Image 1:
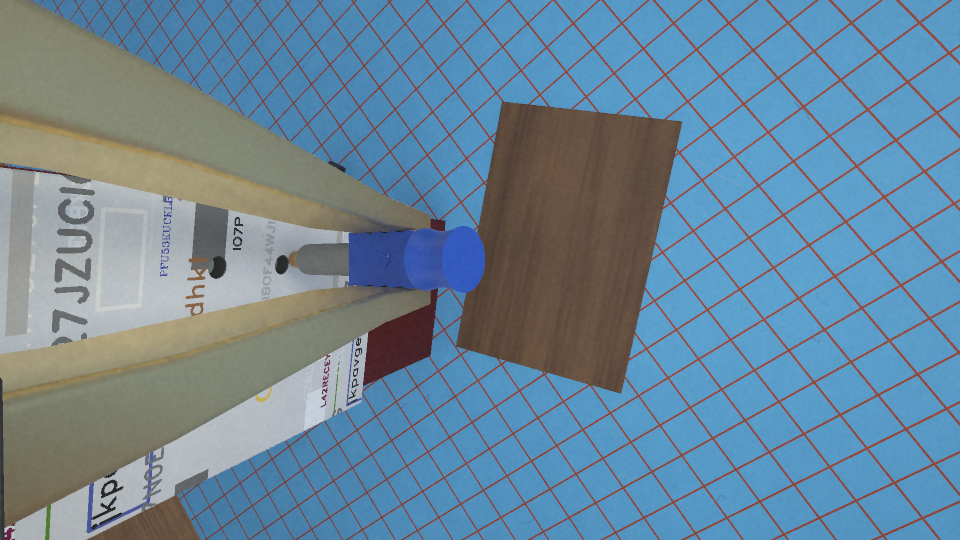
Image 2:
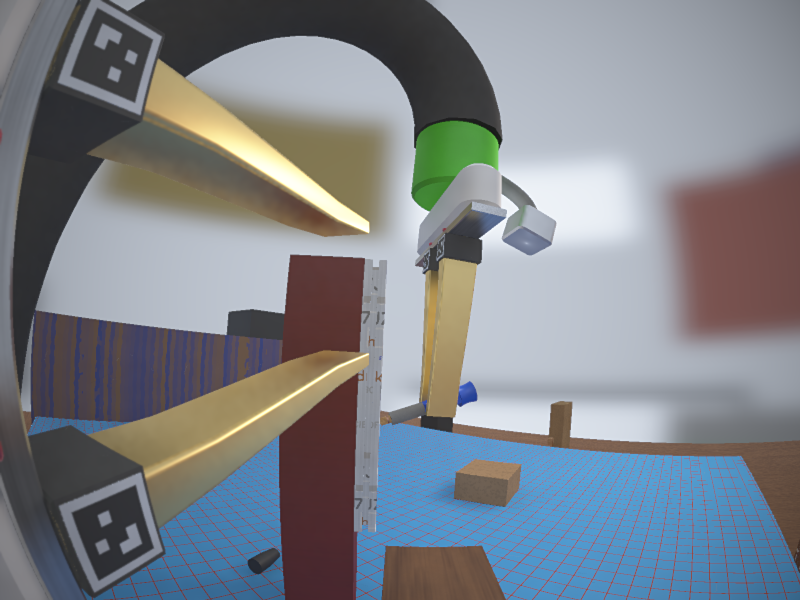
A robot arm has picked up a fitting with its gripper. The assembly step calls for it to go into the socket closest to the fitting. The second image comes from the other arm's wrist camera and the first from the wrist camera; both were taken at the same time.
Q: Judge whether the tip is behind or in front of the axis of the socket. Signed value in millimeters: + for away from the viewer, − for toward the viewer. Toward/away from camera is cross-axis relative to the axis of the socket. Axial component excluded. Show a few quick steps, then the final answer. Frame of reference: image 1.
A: Image 1: tip at [295, 259], socket at [282, 264]
Image 2: tip at [380, 422], socket at [377, 417]
Let g be the gap along the axis, d the offset away from image 1's camera, and s the offset downward in image 1
s ≈ -2.3 mm
In image 1 it looks 3.6 mm out along the axis: 0.77 g + 0.64 d + 0.01 s = 3.6
In image 2 it looks 3.4 mm across the axis (down is positive): 1.0 d + 0.03 s = 3.4
Solving: g = 1.8 mm, d = 3.5 mm
Final answer: 3.5
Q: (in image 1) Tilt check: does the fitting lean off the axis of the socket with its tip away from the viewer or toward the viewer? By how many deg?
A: 19° away
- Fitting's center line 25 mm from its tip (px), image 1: [345, 259]
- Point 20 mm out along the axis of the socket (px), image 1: [336, 273]
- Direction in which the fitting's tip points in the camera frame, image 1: [-0.78, -0.01, 0.62]
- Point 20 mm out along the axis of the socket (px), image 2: [407, 418]
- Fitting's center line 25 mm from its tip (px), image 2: [414, 411]
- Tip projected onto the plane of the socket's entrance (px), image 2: [377, 422]
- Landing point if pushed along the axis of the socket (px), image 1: [290, 258]
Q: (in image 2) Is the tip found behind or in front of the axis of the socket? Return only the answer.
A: Behind
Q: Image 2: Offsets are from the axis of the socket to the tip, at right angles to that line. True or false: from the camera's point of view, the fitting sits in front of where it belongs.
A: False
